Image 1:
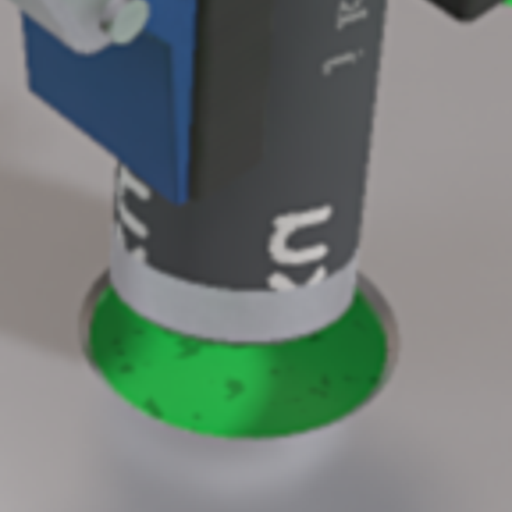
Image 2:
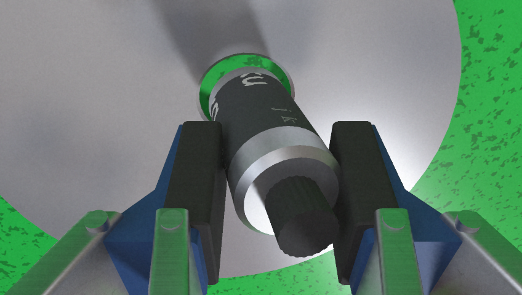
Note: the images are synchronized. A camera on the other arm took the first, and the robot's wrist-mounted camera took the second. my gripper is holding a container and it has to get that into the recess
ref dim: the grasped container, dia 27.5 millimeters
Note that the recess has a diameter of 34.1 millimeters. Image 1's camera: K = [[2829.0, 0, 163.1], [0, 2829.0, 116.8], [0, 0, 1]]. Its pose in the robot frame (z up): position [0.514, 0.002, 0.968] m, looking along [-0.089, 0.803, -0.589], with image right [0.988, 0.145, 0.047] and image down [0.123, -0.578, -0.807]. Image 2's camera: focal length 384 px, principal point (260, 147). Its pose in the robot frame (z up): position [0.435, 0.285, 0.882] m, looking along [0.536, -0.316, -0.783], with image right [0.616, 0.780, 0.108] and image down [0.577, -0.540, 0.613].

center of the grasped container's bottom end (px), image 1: (230, 291)
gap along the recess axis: 4.5 mm
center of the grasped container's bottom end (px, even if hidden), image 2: (246, 101)
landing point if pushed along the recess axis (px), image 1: (228, 322)
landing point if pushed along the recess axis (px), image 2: (245, 94)
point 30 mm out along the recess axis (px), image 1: (257, 116)

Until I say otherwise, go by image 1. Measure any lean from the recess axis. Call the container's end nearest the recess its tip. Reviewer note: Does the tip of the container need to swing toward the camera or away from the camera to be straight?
The tip needs to swing 9° away from the camera.

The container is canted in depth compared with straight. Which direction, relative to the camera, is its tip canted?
Toward the camera
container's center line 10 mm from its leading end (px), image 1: (237, 214)

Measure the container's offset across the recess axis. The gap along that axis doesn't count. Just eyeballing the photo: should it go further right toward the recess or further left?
It should go further right.

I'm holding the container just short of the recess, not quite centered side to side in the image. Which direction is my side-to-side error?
Leftward.

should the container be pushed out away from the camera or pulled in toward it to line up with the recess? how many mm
pulled in toward the camera, 1.2 mm

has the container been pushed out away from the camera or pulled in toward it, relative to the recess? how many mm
pushed out away from the camera, 1.2 mm
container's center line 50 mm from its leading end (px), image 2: (286, 186)
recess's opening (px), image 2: (245, 99)
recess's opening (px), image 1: (239, 330)

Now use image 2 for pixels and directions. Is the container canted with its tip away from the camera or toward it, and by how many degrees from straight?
Tip away from the camera, 5°

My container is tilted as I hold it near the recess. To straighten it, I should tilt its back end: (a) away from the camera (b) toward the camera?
a
